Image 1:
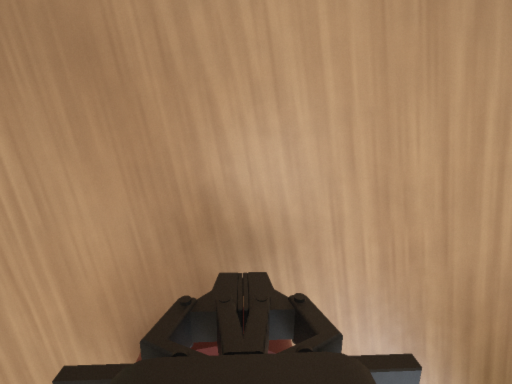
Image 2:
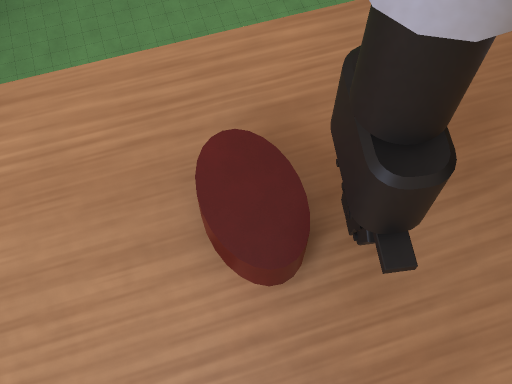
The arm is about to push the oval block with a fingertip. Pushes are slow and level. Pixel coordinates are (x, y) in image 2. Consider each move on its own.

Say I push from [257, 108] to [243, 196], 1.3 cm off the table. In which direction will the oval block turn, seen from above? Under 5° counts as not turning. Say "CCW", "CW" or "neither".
CCW

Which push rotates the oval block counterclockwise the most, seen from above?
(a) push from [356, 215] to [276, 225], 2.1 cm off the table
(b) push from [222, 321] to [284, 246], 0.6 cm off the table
(b)

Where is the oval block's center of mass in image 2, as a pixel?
[251, 205]
